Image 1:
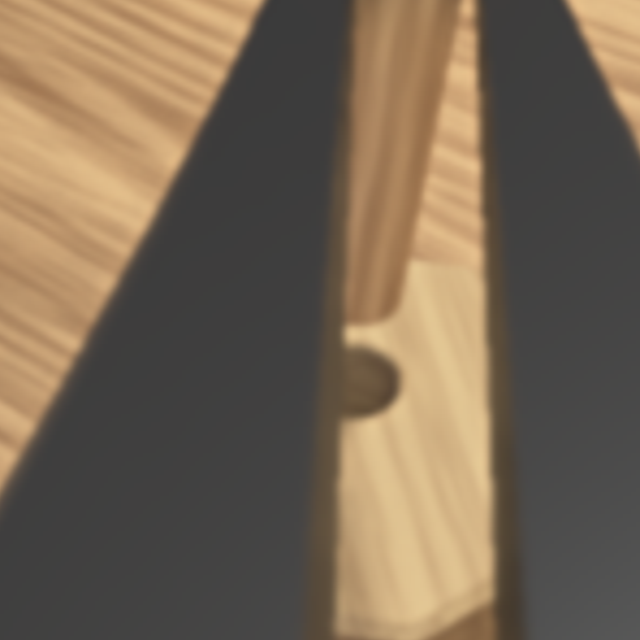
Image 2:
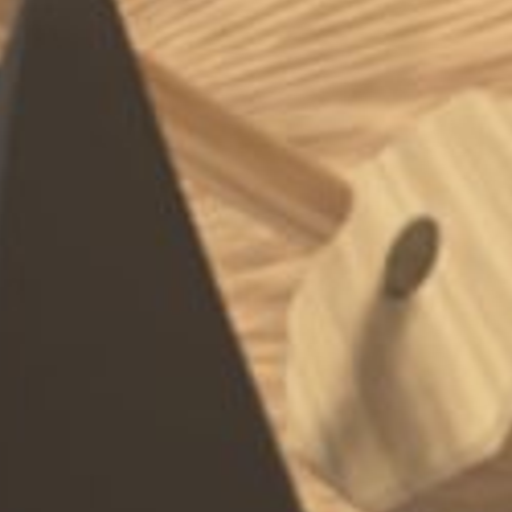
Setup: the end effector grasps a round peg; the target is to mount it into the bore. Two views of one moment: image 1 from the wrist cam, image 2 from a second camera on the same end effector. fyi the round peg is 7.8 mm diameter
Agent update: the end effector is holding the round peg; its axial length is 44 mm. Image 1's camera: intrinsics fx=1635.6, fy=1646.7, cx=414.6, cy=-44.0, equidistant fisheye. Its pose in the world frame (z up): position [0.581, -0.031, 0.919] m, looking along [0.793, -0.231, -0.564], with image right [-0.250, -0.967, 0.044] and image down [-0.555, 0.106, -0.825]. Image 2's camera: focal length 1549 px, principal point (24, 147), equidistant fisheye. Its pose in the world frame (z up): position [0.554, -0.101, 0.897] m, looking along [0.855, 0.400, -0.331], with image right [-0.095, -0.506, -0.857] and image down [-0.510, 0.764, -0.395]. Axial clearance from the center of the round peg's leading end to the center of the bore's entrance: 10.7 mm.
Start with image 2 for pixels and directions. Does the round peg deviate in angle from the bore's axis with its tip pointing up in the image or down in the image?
down
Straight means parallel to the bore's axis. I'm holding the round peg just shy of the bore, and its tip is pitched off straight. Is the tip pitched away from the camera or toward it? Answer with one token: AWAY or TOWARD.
AWAY
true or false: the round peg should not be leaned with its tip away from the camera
true
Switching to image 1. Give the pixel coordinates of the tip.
(355, 291)
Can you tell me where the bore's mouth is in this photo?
(351, 379)
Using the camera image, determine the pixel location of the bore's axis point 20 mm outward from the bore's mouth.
(355, 209)
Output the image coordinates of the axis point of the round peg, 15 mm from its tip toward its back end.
(379, 153)
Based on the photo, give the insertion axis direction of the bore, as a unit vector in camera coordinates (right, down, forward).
[-0.04, 0.82, 0.56]
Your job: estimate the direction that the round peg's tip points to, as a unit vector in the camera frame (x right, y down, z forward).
[-0.14, 0.82, 0.56]
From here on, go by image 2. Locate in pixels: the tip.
(324, 213)
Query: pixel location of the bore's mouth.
(408, 257)
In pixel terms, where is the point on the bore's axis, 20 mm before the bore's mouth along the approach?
(244, 177)
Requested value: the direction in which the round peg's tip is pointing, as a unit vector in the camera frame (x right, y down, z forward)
[0.80, 0.45, 0.39]
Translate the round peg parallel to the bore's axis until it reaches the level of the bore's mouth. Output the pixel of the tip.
(409, 255)
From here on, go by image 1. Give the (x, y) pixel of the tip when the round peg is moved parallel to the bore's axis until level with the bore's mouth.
(352, 378)
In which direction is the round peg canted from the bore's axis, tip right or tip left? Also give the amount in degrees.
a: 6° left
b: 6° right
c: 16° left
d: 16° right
a
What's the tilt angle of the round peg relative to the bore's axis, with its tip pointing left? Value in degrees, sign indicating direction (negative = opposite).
6
